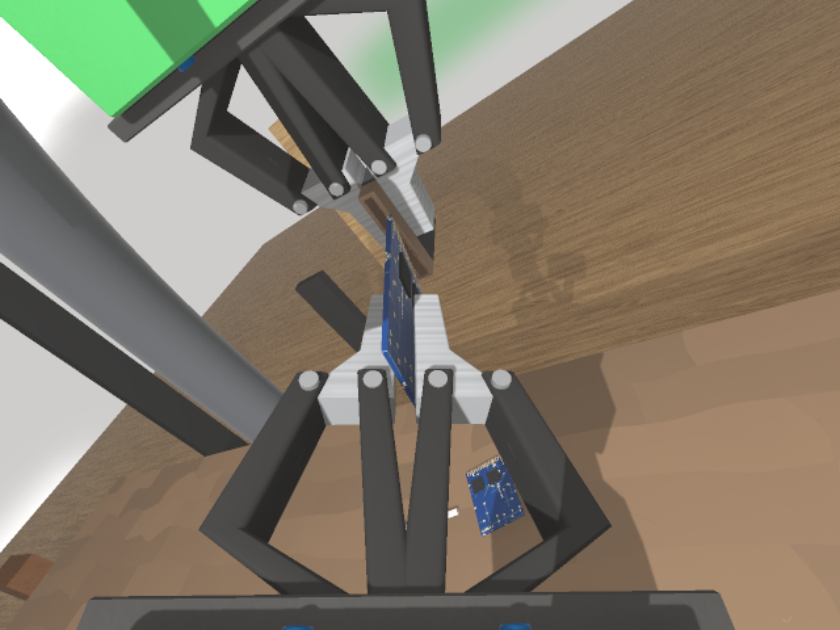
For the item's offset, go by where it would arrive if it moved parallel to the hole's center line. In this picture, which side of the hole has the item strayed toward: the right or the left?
It has strayed toward the right.
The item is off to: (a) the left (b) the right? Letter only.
b
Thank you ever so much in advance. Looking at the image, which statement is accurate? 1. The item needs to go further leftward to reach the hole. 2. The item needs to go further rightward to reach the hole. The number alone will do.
1
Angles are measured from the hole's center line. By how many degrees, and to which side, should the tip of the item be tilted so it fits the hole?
5° to the right
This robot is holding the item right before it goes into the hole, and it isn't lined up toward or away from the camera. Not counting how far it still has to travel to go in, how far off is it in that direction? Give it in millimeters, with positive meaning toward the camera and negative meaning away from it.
-5.3 mm
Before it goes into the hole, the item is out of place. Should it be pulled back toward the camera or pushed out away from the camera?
Pulled back
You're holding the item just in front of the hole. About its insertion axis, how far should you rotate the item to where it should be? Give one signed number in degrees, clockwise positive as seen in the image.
-14°
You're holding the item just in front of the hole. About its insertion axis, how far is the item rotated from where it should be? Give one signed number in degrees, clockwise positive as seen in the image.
+14°
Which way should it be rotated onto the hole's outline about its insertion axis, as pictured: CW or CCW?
CCW
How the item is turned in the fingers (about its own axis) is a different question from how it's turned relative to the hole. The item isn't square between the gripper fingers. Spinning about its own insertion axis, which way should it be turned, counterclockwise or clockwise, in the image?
clockwise
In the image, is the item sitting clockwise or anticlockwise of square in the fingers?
anticlockwise
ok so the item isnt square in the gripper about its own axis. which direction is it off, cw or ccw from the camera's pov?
ccw
